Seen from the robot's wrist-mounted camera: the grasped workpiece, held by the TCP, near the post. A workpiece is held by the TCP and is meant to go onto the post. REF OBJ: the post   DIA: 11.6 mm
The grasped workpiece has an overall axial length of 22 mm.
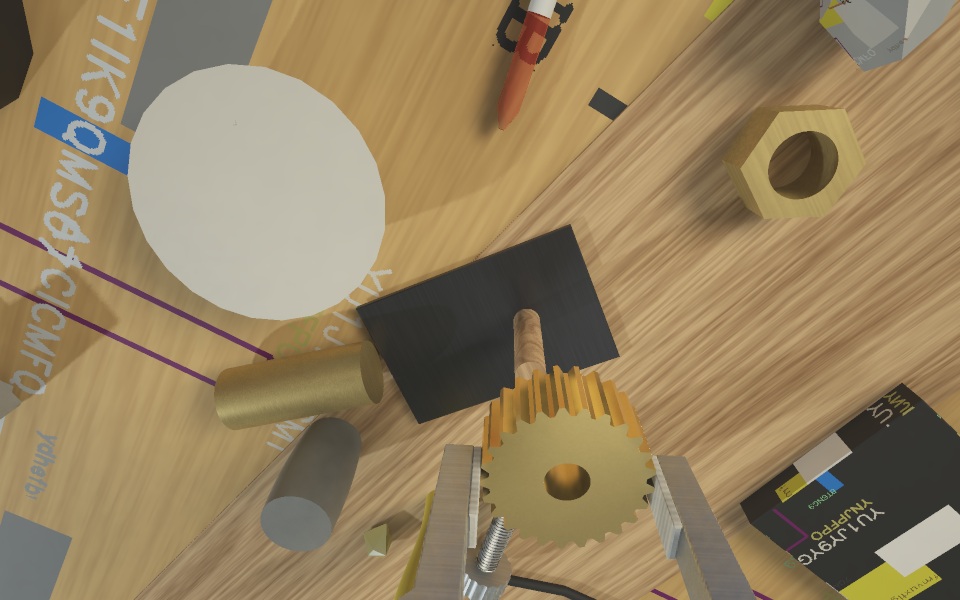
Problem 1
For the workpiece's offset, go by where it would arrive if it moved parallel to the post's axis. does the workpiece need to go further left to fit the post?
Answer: yes
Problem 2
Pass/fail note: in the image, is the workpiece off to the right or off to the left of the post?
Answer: Off to the right
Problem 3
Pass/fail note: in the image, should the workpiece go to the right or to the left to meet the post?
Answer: To the left
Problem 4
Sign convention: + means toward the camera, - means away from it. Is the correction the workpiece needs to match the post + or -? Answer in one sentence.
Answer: The correction is +.
